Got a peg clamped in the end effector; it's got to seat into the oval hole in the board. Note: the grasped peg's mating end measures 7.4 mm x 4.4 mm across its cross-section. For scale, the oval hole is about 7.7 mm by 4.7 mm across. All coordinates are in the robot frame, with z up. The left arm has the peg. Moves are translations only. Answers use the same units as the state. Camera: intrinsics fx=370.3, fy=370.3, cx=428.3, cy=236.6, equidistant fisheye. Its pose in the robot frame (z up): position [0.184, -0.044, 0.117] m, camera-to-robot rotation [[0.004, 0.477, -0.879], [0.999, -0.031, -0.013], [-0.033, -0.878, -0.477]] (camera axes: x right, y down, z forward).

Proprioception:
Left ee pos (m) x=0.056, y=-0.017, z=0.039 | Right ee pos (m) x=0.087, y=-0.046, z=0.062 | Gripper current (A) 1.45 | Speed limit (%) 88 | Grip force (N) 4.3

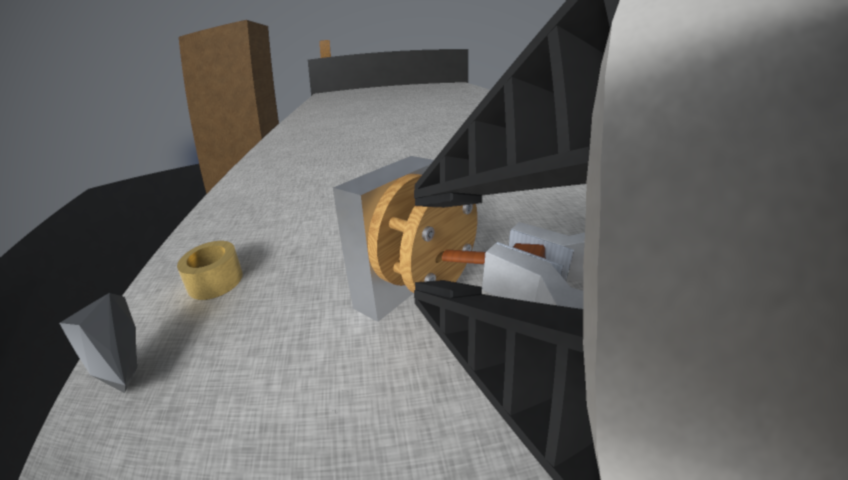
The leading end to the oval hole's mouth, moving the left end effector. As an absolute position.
x=0.057, y=-0.019, z=0.039
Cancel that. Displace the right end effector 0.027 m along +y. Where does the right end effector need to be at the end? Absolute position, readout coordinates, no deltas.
x=0.087, y=-0.019, z=0.062
